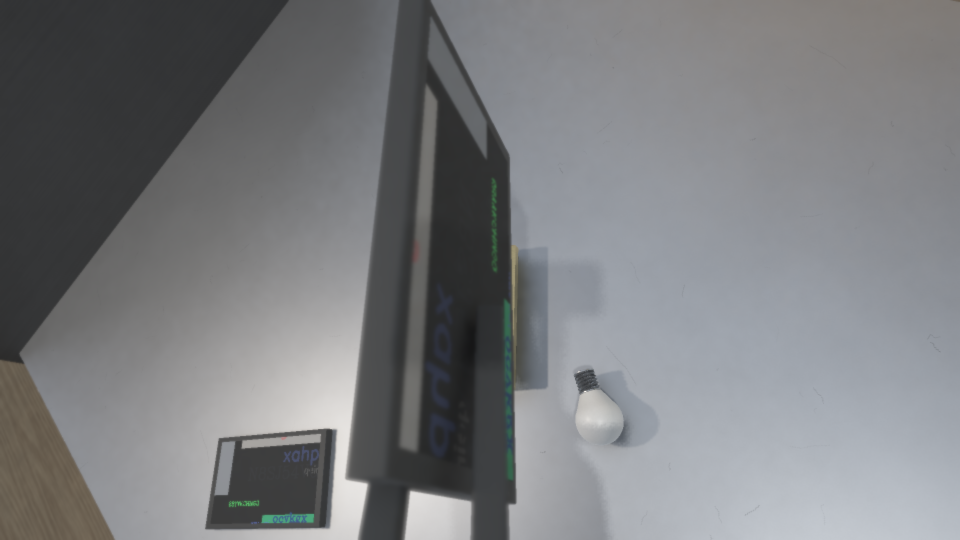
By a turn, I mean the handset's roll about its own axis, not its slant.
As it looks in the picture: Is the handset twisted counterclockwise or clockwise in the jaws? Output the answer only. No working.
Counterclockwise
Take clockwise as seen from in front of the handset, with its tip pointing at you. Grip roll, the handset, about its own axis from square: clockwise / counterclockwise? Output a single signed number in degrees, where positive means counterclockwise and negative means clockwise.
-20
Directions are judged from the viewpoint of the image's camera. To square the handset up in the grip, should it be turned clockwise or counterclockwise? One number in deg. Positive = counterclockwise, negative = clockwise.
-20
